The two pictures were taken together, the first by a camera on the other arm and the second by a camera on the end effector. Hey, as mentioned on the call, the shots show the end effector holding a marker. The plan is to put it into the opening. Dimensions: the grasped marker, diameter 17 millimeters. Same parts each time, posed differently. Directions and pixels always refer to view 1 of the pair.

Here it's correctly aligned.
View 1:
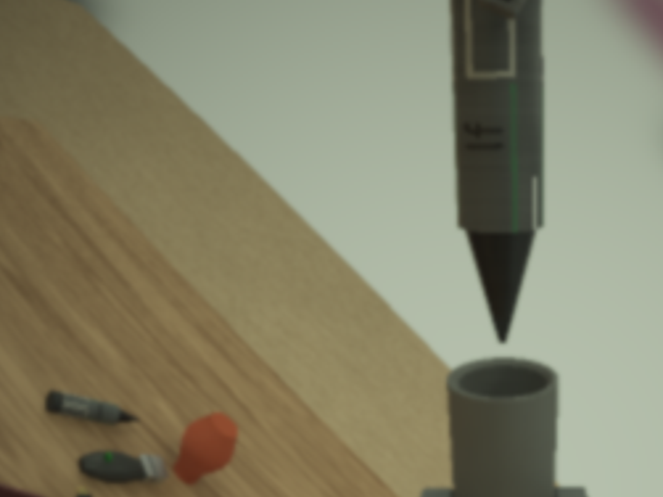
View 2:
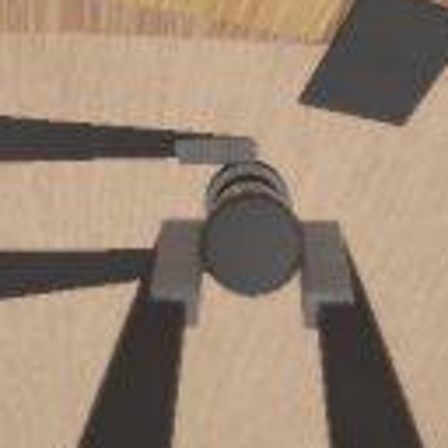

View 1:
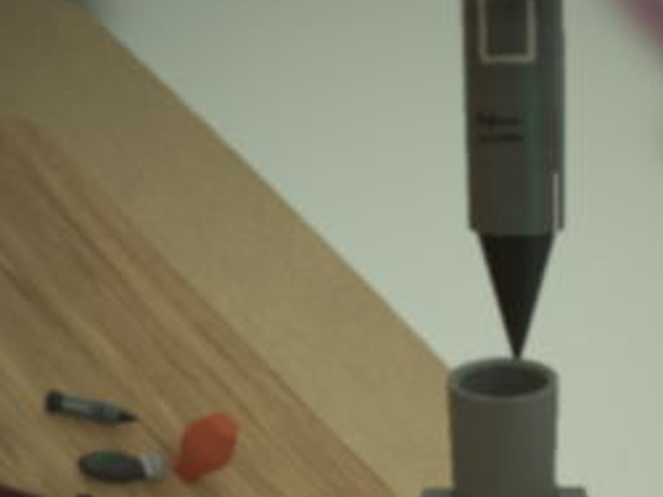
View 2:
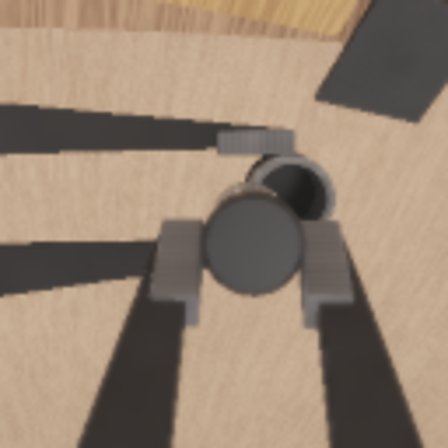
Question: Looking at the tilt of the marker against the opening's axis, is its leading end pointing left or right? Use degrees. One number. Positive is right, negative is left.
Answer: 0
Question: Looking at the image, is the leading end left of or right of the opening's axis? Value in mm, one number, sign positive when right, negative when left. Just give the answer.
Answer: 2.9
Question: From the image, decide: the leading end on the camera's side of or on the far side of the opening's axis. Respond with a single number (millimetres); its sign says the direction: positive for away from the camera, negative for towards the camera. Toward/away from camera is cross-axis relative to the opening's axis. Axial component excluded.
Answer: -12.6
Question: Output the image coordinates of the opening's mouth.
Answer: (502, 377)
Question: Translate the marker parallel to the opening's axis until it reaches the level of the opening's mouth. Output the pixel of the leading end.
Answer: (517, 402)
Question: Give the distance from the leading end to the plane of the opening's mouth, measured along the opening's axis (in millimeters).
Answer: 9.4 mm

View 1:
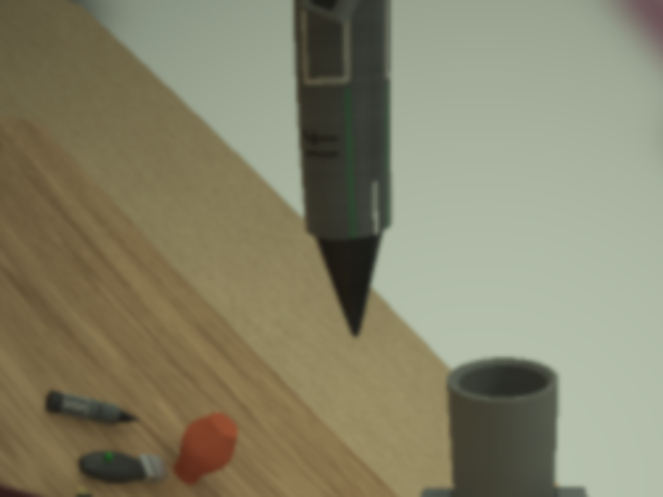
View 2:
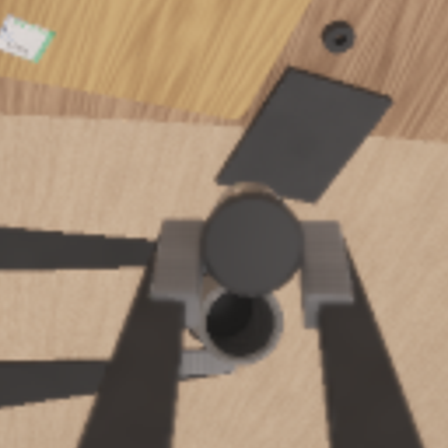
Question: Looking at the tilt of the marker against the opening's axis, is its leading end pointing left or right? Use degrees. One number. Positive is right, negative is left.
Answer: -3
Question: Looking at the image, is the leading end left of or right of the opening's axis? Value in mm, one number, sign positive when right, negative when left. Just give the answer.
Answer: -30.7
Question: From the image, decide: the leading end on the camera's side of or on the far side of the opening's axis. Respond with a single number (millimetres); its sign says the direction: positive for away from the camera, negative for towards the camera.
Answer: 4.2
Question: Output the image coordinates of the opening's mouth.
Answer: (502, 377)
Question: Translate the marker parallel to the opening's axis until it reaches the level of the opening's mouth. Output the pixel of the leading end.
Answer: (360, 379)
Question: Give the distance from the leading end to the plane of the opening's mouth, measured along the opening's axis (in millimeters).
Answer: 10.3 mm

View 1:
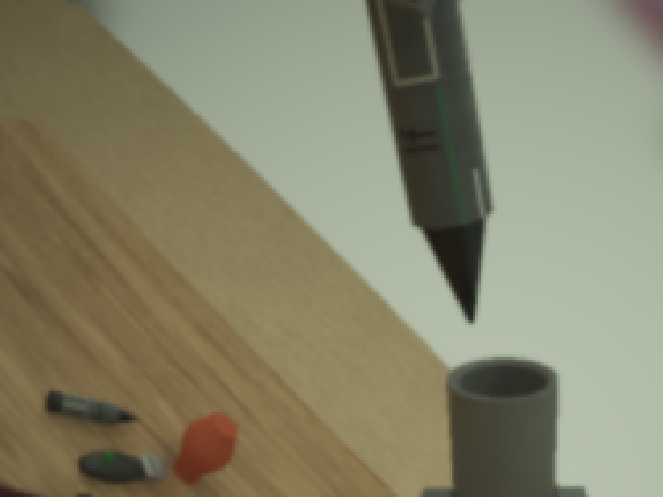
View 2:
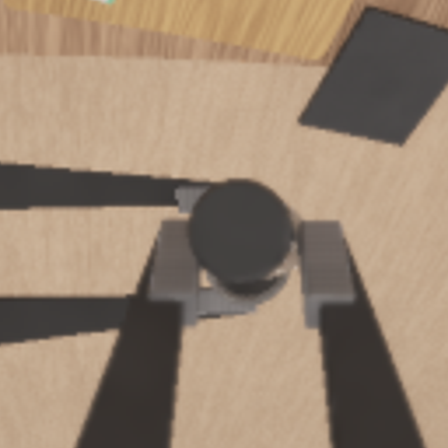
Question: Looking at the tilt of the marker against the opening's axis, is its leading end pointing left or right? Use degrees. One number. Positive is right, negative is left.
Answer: 7
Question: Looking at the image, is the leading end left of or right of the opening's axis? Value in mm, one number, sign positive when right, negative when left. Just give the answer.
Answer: -6.5
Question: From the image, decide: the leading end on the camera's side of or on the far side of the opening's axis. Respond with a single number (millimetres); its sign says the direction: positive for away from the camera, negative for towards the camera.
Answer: 9.0
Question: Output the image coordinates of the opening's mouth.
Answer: (502, 377)
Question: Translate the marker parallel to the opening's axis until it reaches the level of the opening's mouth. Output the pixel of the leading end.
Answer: (472, 362)
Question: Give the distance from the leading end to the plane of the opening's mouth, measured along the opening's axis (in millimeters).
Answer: 9.7 mm

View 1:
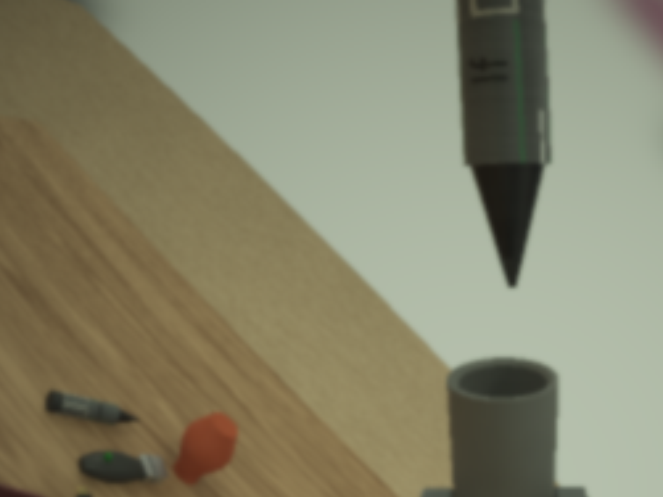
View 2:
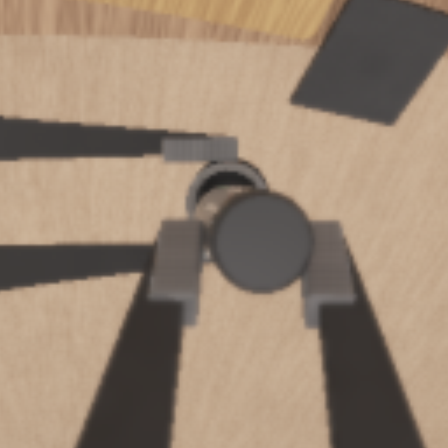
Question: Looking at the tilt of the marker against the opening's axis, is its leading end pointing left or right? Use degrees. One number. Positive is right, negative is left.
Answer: 1
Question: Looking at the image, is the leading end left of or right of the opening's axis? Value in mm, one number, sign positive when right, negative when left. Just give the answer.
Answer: 2.1
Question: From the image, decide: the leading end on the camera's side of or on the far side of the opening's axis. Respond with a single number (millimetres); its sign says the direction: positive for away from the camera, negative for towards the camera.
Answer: -1.2
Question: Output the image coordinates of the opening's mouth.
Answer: (502, 377)
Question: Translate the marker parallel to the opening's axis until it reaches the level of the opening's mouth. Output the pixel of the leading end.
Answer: (512, 379)
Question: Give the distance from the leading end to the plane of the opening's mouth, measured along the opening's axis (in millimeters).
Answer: 20.1 mm

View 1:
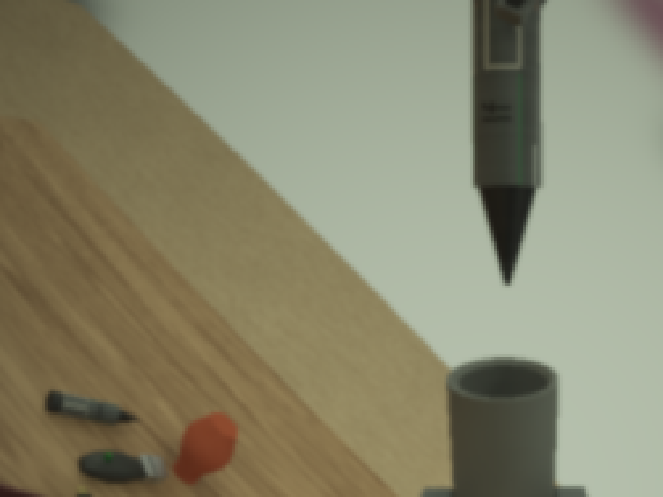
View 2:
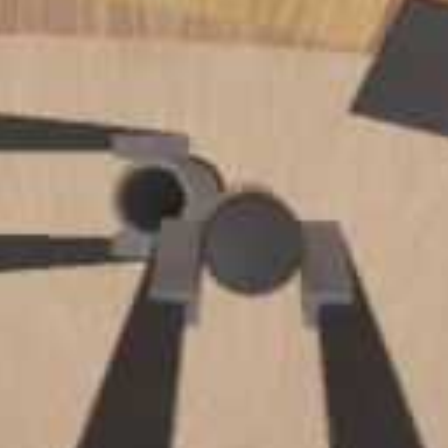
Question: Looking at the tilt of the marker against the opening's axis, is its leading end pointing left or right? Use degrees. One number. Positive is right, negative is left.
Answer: -1
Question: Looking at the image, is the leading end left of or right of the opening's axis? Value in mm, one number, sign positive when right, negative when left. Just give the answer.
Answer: 1.3
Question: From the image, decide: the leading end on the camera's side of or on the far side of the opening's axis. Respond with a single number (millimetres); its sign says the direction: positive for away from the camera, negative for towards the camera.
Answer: 30.0
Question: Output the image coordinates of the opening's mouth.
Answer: (502, 377)
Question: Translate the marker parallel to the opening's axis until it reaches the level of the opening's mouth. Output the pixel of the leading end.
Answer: (507, 332)
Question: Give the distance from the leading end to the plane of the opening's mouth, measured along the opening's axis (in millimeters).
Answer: 12.6 mm
